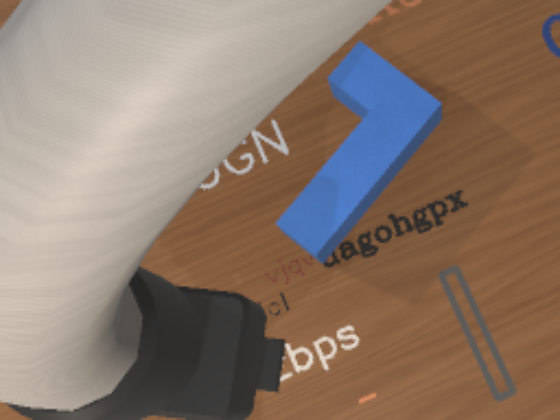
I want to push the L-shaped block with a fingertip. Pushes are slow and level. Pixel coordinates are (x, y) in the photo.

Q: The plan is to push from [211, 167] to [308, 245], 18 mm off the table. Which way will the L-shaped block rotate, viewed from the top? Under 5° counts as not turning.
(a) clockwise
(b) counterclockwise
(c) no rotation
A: b
